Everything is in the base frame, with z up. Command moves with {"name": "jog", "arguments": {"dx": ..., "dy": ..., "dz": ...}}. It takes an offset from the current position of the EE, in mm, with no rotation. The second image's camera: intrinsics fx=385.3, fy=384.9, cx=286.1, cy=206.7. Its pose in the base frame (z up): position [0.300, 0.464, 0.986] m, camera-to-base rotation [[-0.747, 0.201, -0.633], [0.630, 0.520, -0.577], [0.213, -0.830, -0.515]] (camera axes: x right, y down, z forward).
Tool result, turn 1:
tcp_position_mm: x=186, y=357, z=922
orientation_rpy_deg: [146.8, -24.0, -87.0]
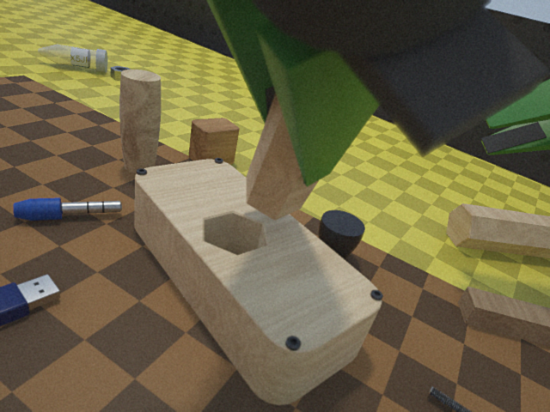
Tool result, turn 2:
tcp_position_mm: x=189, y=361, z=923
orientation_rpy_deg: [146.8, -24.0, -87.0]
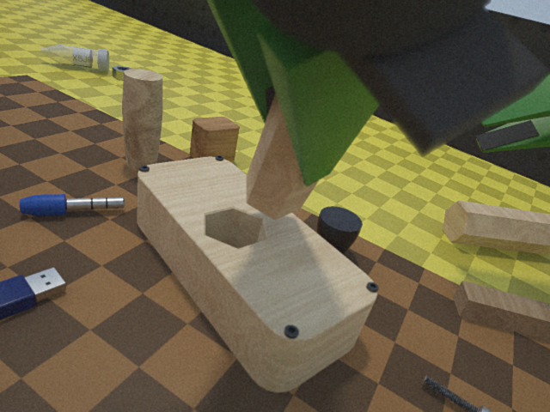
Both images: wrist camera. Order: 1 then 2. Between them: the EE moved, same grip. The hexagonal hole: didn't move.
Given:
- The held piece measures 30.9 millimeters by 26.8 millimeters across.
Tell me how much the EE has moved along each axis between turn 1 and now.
x=3, y=4, z=1

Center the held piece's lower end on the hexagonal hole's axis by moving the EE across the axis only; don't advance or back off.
{"name": "jog", "arguments": {"dx": 19, "dy": -1, "dz": 0}}
